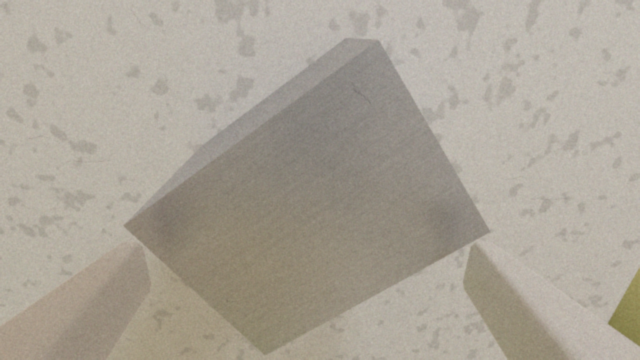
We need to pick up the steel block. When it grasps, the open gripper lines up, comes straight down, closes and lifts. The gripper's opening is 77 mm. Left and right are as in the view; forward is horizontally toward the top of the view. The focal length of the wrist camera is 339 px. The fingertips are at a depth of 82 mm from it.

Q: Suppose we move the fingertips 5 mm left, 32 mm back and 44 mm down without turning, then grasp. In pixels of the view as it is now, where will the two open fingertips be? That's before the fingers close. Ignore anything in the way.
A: (199, 262) and (393, 261)

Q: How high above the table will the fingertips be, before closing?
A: 35 mm

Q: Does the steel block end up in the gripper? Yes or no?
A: No

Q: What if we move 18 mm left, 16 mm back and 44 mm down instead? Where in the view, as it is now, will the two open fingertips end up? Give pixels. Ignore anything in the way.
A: (158, 227) and (363, 227)

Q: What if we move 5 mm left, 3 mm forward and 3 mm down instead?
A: (128, 246) and (442, 246)
